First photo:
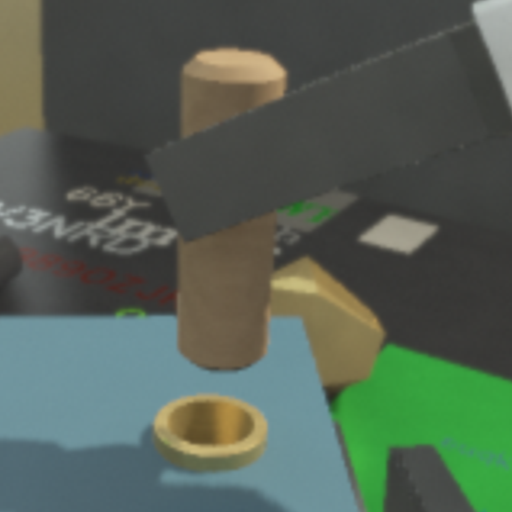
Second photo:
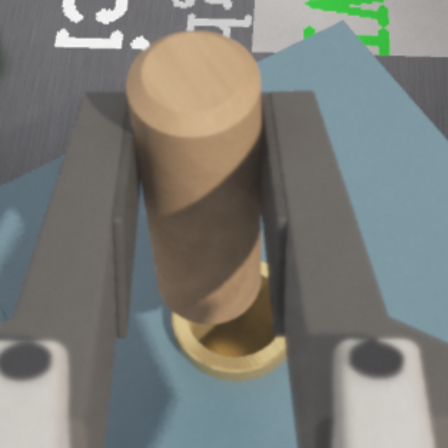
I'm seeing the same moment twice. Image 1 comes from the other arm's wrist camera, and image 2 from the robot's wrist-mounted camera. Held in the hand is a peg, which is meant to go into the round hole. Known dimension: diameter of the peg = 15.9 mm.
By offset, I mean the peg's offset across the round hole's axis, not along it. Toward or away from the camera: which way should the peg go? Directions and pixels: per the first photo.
Away from the camera

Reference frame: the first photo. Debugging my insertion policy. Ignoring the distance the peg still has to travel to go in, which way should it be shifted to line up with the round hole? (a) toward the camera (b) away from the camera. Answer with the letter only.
b
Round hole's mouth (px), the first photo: [210, 422]
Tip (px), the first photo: [221, 356]
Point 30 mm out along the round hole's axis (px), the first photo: [216, 276]
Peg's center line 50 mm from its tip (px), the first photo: [233, 75]
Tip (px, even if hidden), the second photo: [209, 282]
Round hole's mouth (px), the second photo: [235, 311]
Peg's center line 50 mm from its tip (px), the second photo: [193, 86]
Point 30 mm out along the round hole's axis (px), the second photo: [231, 219]
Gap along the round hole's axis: 16.8 mm
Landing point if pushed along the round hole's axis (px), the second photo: [213, 329]
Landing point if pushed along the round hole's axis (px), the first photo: [218, 436]

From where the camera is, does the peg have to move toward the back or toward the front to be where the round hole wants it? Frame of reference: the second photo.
back
